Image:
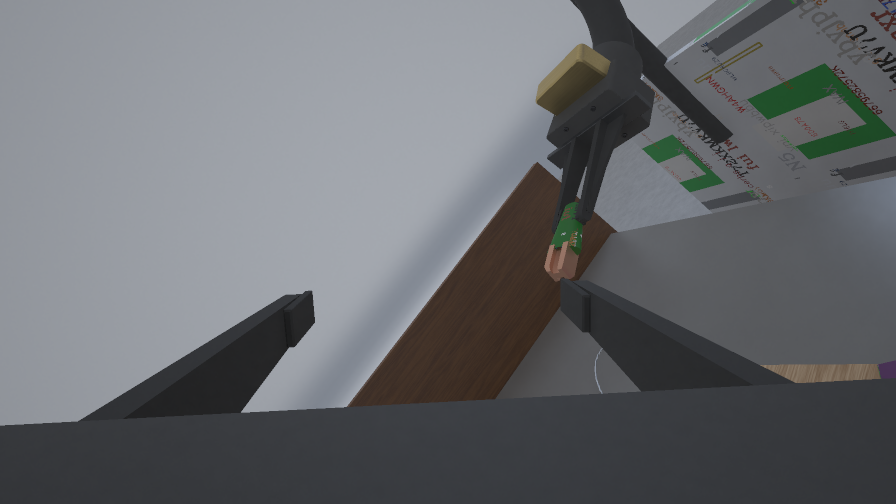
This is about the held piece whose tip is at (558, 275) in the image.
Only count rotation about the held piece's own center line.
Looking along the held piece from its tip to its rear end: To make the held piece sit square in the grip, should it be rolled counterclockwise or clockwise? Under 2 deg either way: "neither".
Counterclockwise

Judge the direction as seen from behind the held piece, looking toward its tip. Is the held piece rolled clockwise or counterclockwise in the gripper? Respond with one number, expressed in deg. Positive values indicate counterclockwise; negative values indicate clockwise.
+16

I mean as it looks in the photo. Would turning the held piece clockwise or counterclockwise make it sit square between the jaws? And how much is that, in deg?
Counterclockwise, 16 deg

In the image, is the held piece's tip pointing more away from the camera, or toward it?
Toward

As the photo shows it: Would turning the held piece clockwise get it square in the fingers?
No
